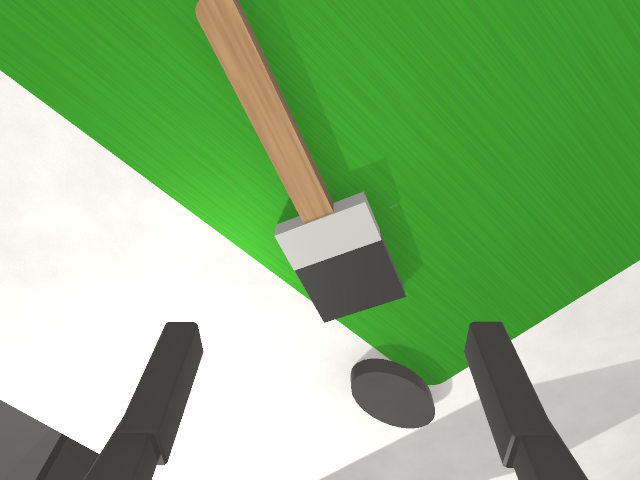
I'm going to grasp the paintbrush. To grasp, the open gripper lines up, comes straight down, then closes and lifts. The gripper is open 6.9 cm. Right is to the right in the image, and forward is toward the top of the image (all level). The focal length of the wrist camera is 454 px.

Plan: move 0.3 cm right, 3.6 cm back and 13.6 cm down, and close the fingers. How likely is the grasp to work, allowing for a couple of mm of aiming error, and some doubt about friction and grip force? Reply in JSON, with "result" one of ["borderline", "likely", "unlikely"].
{"result": "likely"}

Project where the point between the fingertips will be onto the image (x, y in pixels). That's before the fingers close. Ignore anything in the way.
(335, 214)

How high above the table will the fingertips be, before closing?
0.9 cm

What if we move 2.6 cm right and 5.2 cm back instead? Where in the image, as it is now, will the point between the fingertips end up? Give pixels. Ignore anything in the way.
(410, 458)
